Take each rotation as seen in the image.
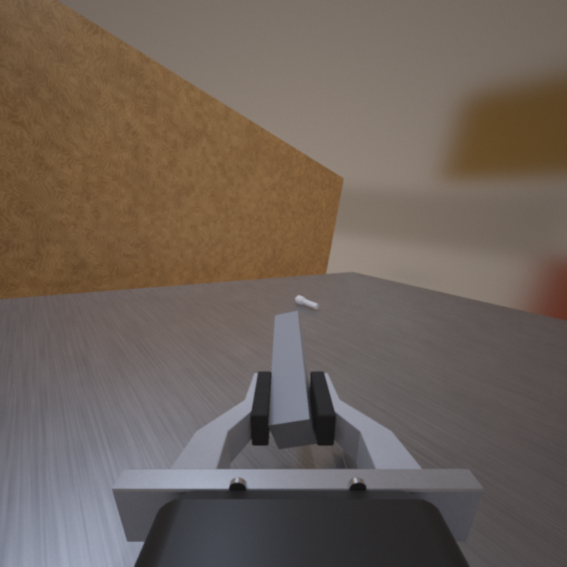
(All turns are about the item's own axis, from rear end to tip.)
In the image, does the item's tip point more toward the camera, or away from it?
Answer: Away
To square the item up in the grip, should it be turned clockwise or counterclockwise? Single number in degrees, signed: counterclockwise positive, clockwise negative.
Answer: -14
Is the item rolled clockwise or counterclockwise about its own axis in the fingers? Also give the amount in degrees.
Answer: Counterclockwise, 14°
